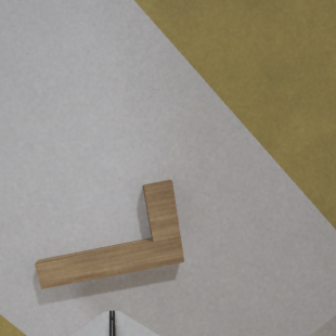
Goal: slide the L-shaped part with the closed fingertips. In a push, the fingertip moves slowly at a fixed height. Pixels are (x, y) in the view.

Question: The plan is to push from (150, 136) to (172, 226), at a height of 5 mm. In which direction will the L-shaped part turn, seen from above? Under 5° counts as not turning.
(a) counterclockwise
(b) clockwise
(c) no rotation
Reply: b
